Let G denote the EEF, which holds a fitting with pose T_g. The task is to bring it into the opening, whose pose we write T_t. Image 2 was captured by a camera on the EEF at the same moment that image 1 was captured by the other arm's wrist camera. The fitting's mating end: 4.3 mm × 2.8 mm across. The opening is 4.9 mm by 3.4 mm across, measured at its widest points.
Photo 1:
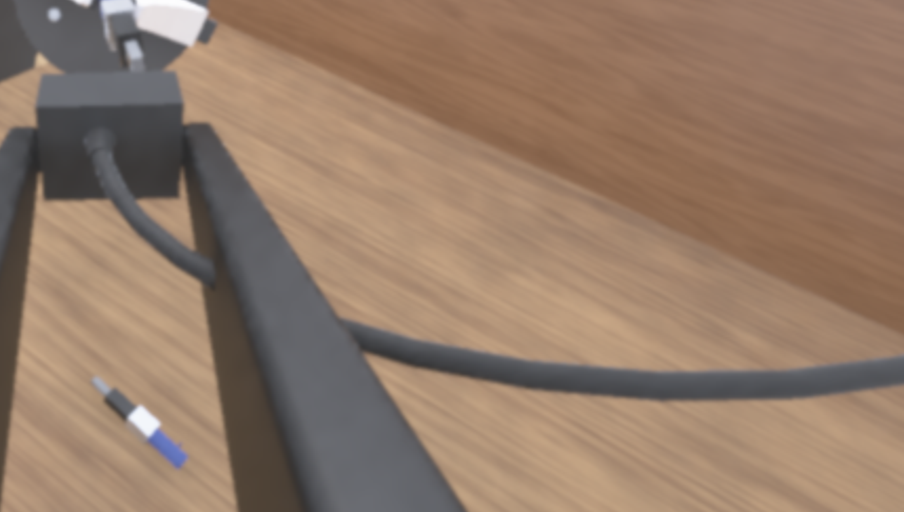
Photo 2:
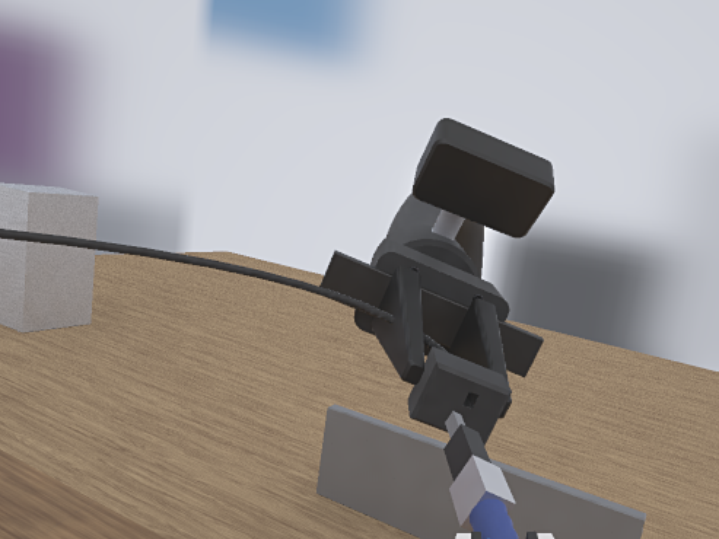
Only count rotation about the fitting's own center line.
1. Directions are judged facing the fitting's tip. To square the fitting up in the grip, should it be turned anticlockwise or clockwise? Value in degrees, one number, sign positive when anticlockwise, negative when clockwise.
-32
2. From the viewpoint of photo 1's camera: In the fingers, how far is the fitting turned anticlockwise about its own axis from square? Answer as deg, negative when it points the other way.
32
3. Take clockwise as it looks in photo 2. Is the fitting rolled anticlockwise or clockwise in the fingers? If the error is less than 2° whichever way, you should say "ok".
clockwise
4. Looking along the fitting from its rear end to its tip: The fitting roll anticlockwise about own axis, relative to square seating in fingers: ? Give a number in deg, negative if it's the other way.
-32
